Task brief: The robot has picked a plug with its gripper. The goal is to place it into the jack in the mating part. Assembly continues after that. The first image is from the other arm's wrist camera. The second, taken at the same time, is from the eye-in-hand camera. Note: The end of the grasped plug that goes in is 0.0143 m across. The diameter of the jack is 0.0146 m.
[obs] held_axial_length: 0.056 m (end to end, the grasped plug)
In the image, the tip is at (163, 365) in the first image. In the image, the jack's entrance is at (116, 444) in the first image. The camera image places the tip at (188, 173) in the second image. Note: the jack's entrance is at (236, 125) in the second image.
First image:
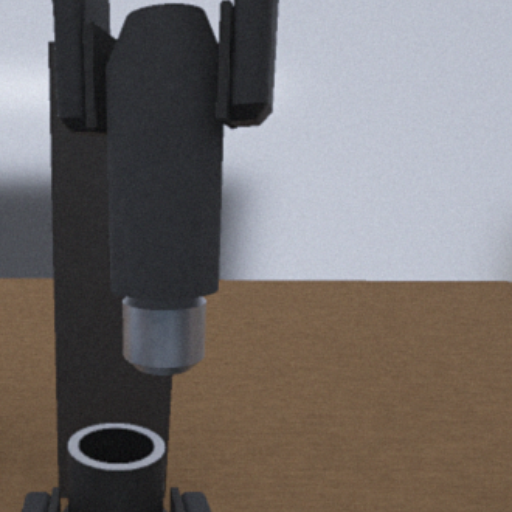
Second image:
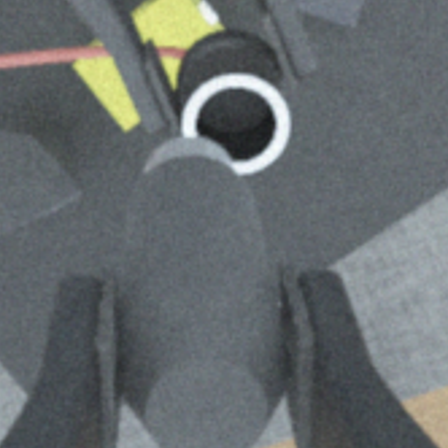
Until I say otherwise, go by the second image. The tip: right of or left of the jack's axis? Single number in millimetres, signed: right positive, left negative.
-8.4

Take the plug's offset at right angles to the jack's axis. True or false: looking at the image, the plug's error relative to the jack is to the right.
False
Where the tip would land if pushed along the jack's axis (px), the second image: (188, 132)
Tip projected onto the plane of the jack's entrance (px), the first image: (160, 449)

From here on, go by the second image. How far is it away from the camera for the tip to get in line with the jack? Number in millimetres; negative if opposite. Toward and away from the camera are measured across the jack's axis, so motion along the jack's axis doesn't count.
-0.7

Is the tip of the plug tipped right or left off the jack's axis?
Left

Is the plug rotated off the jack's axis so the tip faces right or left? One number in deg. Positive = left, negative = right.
2
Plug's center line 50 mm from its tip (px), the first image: (165, 57)
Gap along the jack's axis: 16.6 mm

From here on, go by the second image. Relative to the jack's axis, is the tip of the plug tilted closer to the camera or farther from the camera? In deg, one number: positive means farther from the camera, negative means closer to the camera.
1
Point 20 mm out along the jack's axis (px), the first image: (117, 344)
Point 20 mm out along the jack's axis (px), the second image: (243, 175)
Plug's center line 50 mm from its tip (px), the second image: (204, 376)

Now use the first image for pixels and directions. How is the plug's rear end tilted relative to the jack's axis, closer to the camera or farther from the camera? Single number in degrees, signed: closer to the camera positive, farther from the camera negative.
1

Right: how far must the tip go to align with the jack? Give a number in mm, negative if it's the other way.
-8.4

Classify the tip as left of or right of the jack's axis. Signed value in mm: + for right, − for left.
8.4
